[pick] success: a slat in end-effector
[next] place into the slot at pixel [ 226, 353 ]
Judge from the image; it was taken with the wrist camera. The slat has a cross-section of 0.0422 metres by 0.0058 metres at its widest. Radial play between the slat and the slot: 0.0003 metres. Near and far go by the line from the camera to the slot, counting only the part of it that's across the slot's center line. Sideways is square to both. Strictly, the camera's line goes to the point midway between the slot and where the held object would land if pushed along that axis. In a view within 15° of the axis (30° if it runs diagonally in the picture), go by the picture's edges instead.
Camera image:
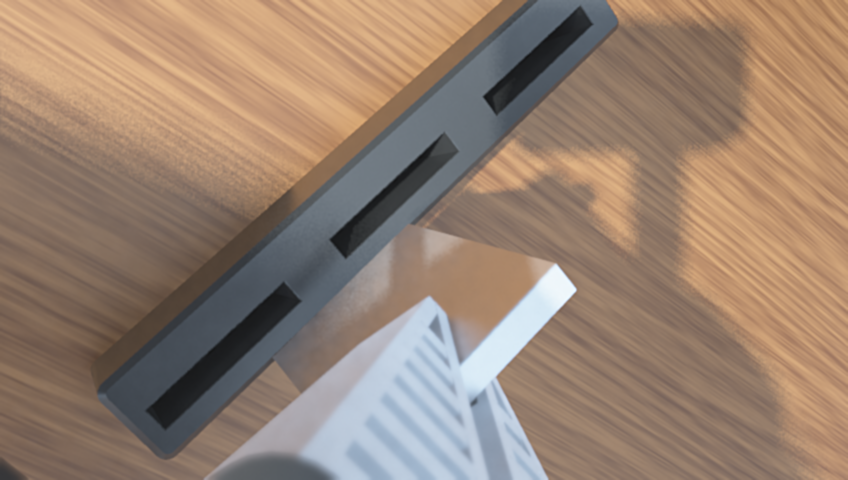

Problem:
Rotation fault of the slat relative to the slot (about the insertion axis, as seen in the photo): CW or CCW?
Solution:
CCW
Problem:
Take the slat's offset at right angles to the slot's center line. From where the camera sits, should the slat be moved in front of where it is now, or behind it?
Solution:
in front
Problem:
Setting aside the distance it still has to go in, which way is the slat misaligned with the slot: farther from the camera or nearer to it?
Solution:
Farther
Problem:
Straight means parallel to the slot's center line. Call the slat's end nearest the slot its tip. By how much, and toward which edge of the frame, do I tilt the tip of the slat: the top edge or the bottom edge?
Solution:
6.7° toward the bottom edge
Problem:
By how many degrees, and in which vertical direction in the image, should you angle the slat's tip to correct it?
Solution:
6.7° down
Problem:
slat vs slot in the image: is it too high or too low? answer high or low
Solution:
high
